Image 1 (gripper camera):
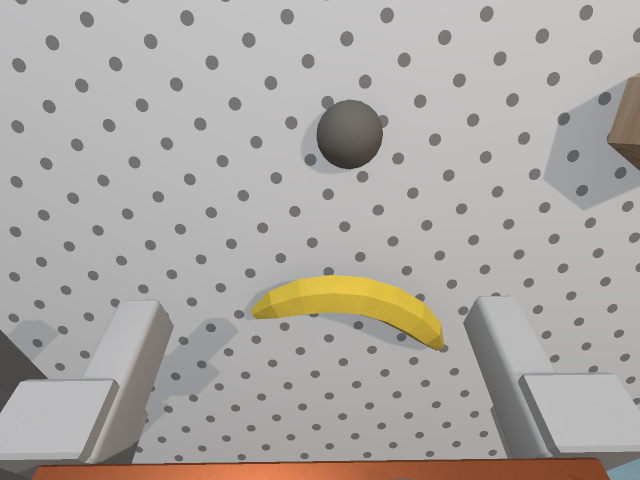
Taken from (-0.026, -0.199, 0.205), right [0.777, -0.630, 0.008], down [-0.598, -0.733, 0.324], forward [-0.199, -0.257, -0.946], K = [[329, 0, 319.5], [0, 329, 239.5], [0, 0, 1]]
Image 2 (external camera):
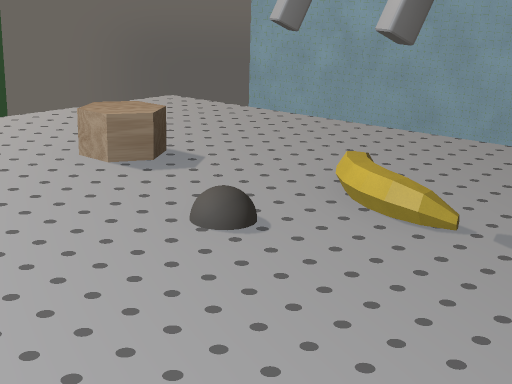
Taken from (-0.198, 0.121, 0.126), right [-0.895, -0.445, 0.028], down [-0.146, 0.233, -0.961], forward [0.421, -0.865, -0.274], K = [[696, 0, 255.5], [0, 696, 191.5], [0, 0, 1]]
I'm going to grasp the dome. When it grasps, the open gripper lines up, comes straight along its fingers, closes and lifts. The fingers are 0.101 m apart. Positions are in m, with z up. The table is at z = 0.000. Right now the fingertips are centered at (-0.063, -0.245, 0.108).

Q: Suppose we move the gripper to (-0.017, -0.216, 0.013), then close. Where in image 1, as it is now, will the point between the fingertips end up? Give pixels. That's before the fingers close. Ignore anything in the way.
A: (348, 140)

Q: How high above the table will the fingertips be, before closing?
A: 0.013 m

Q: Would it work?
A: No.
